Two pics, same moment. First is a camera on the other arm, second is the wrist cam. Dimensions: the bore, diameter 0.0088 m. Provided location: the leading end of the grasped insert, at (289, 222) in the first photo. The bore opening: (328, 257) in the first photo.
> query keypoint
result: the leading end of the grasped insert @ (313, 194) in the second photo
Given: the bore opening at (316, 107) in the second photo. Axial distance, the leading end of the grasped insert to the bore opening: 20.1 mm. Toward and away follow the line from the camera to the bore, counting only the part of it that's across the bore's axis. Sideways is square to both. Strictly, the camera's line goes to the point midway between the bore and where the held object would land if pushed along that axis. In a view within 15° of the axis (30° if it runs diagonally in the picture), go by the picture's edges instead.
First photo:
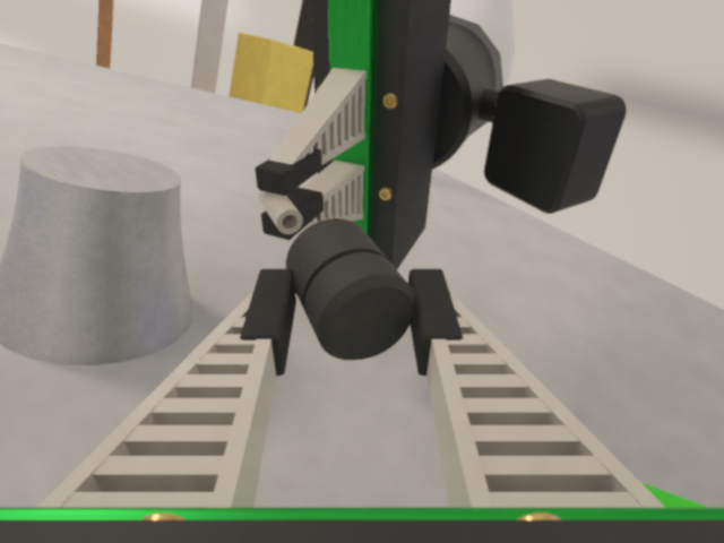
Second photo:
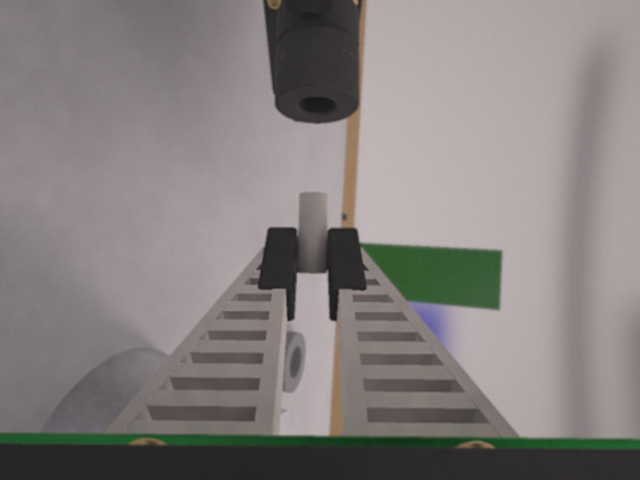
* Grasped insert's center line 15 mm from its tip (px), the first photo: (273, 199)
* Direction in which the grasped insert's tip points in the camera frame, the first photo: [0.42, 0.50, -0.76]
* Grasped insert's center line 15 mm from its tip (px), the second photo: (312, 258)
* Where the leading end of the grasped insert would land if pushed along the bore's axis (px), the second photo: (314, 113)
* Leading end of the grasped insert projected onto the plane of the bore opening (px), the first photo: (313, 262)
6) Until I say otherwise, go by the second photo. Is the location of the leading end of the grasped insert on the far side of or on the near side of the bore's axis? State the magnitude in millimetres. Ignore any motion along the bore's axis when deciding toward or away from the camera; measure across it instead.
Far side, 3.6 mm
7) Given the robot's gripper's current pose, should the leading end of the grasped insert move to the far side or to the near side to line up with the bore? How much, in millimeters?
Near side, 3.6 mm
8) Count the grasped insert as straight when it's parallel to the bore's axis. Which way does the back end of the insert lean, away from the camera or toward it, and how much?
Away from the camera, 3 degrees.
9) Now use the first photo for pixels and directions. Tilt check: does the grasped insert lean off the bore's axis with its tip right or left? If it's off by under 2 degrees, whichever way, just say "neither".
Right
